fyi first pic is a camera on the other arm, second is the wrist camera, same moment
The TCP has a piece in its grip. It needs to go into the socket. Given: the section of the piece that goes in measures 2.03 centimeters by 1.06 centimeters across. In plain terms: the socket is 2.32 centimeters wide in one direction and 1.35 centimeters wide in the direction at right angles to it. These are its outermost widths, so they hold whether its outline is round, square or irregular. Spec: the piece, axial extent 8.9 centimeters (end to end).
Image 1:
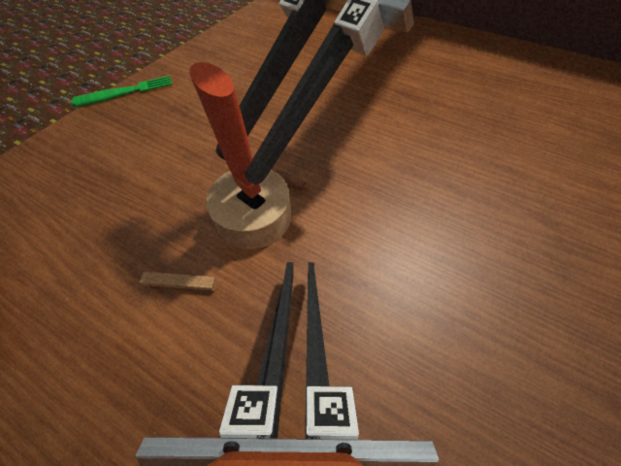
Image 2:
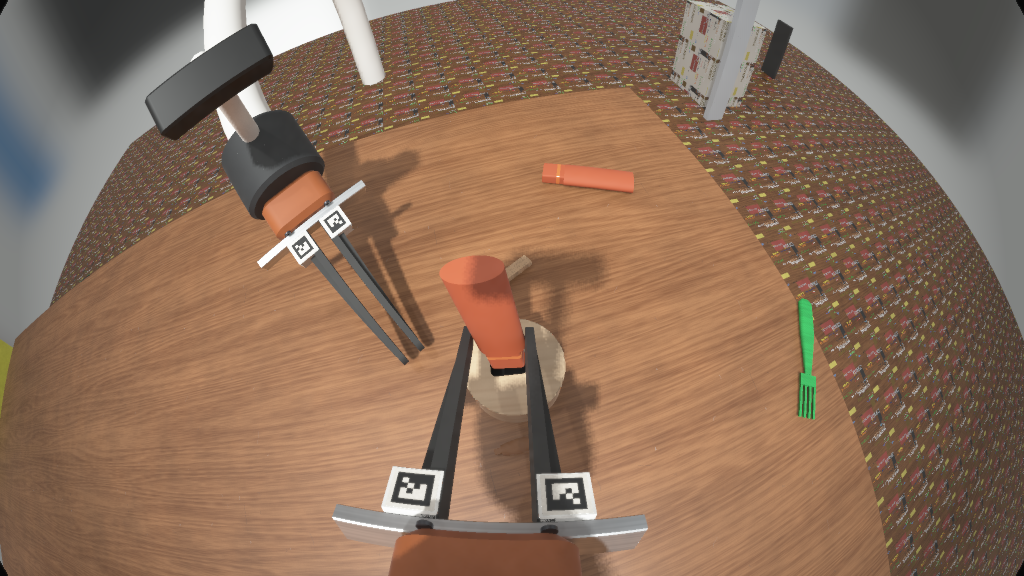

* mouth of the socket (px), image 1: (250, 198)
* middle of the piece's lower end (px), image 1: (248, 186)
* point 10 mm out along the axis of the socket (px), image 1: (248, 189)
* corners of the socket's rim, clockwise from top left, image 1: (234, 195), (246, 185), (267, 200), (255, 210)
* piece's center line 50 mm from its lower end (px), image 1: (232, 140)
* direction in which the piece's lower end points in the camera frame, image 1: [-0.02, 0.39, 0.92]
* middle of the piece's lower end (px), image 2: (508, 360)
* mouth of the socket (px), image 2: (508, 365)
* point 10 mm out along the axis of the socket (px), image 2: (507, 360)
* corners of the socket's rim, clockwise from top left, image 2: (489, 357), (525, 353), (527, 373), (491, 377)
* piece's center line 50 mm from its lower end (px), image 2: (491, 319)
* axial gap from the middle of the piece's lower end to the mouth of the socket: 1.2 cm
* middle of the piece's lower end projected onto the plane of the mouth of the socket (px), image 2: (509, 366)
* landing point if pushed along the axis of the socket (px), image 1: (251, 196)
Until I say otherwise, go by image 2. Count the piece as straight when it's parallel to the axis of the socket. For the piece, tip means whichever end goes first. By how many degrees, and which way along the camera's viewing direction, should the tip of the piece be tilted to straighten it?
6.2° away from the camera
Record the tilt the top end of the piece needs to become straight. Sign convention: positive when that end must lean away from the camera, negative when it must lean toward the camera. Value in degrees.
-6.2°
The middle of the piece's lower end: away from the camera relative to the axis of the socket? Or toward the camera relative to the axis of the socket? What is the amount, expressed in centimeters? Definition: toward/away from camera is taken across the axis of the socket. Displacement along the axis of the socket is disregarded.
toward, 0.1 cm
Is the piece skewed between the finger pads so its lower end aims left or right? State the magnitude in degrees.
right, 10.1 degrees
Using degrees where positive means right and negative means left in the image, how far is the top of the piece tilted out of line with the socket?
-5.3°
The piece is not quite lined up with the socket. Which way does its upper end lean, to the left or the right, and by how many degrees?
To the left, 5.3°
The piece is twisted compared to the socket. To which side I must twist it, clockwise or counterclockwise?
Counterclockwise
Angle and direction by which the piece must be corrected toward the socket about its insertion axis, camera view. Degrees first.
6.5° counterclockwise
